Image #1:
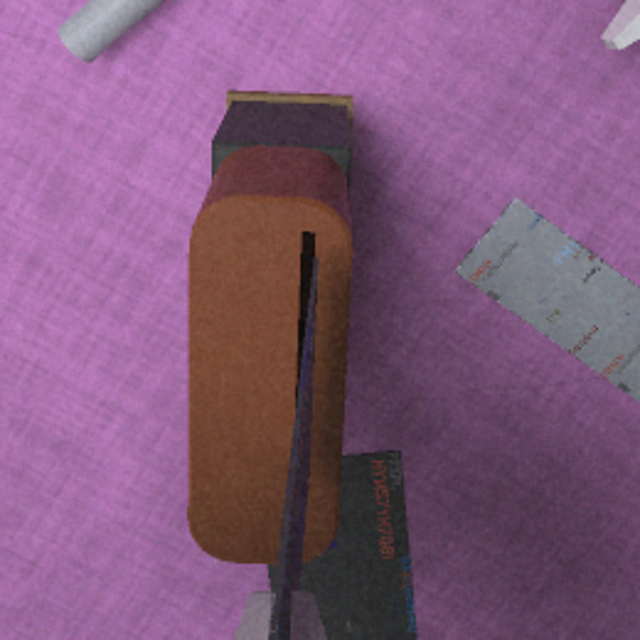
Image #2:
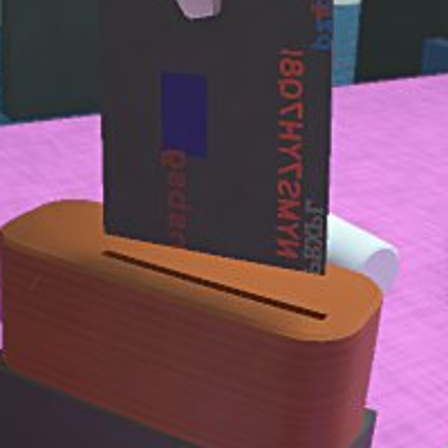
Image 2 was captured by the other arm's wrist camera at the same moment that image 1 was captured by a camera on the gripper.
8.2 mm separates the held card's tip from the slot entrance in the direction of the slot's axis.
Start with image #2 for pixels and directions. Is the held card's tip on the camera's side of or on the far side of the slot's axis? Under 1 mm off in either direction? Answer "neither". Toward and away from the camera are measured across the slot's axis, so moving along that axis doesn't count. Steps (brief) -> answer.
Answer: Image #2: tip at [208, 253], slot at [208, 283]
Image #1: tip at [312, 368], slot at [304, 348]
Let g be the gap along the axis, d the offset away from image #2's camera, and s the offset to the right in image #2
s ≈ -0.4 mm
In image #2 it looks 6.4 mm out along the axis: 0.89 g + 0.45 d = 6.4
In image #1 it looks 1.9 mm across the axis (right is positive): -0.89 d - 0.46 s = 1.9
Solving: g = 8.2 mm, d = -1.9 mm
Answer: camera's side

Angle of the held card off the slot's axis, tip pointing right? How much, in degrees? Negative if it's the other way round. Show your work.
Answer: Tip at [208, 253]
50 mm back along its center line: [208, 20]
If it were straight, that would be at [221, 23]
The difference has a component of 13.6 px left
At about 4.98 px/mm, that's 13.6 / 4.98 = 2.7 mm
Its back end leans asin(2.7 / 50) = 3° that way, so its tip points right
Answer: 3

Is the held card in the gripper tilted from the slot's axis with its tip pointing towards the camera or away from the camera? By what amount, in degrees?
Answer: towards, 5°
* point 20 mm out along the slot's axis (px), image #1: [301, 406]
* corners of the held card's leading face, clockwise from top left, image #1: [314, 262], [318, 263], [310, 464], [306, 464]
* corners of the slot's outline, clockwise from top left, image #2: [99, 254], [107, 249], [328, 314], [323, 320]
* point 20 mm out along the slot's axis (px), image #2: [213, 199]
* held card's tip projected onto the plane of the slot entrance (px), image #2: [205, 287]
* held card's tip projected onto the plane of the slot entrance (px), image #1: [312, 346]
